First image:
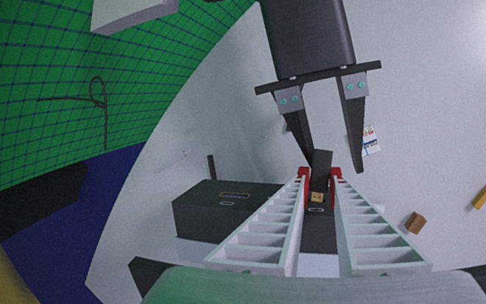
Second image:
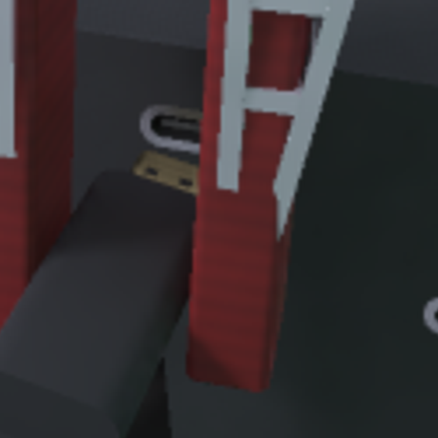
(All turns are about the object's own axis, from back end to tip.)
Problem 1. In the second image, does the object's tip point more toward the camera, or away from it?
Away

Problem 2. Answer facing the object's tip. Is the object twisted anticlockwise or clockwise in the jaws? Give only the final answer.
Anticlockwise
